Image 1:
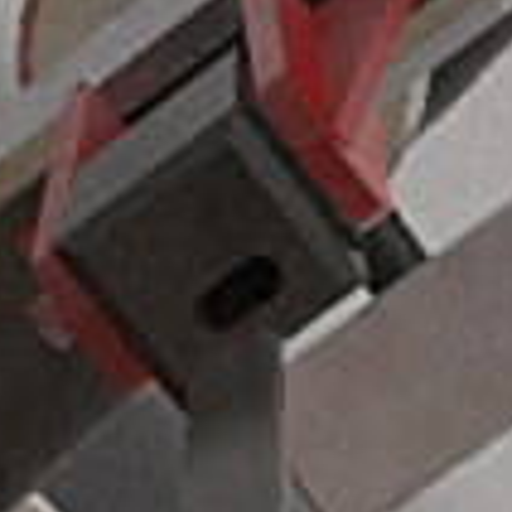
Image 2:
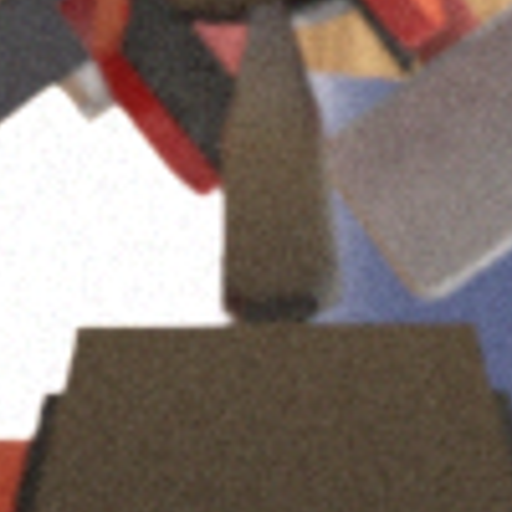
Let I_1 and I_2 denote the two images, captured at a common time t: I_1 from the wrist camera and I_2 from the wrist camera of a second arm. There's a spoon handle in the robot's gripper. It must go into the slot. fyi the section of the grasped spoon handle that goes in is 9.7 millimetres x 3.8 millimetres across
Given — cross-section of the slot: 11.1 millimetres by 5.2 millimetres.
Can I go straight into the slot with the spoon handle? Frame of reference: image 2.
No. Turn the spoon handle 9 deg anticlockwise, as seen from its rear end. Then guide it straight in.
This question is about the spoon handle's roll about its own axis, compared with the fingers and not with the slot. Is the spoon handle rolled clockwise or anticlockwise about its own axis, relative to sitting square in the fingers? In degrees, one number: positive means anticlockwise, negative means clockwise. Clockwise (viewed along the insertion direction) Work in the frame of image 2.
28
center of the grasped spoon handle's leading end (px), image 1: x=237, y=350
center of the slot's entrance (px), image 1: x=238, y=294
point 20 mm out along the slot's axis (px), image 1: x=238, y=338
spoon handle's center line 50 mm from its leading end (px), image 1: x=233, y=502
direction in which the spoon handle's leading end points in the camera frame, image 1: [0.01, -0.28, 0.96]
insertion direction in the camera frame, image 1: [0.01, -0.28, 0.96]
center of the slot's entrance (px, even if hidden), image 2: x=288, y=427
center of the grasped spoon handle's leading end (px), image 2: x=281, y=311
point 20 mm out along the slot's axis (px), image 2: x=285, y=331
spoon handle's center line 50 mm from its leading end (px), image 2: x=274, y=143
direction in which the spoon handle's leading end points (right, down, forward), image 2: [0.00, 0.31, -0.95]
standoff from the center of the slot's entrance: 24 mm
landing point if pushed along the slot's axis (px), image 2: x=284, y=424
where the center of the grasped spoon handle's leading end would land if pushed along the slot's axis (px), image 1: x=238, y=297
